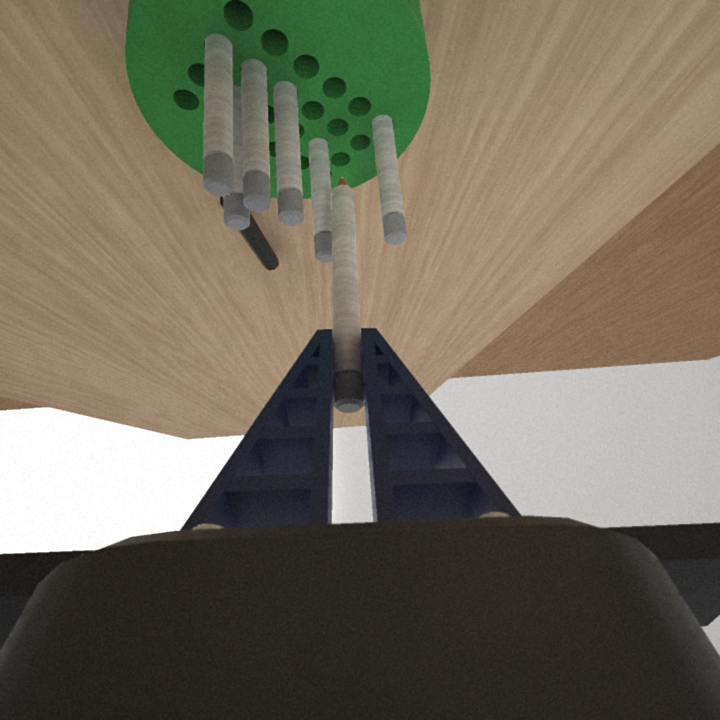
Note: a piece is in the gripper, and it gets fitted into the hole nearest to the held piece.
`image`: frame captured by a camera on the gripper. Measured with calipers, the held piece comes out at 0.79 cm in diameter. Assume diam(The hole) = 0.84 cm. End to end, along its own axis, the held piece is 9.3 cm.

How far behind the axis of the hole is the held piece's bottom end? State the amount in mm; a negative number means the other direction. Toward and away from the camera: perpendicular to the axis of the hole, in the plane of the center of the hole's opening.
0.8

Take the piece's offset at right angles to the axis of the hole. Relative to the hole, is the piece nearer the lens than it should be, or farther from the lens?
Farther

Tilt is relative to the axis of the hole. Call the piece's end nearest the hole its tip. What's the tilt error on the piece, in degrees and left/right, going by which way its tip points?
2° right

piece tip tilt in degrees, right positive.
2

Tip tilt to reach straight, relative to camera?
15° toward the camera.

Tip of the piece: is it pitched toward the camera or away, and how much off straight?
Away, 15°
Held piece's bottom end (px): (342, 177)
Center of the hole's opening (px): (337, 127)
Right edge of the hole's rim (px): (348, 126)
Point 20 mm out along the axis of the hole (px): (341, 171)
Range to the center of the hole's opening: 18.3 cm
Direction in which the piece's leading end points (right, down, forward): [-0.04, -0.86, 0.51]
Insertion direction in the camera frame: [-0.08, -0.96, 0.26]
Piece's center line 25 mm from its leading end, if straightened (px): (347, 237)
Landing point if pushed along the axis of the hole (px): (337, 129)
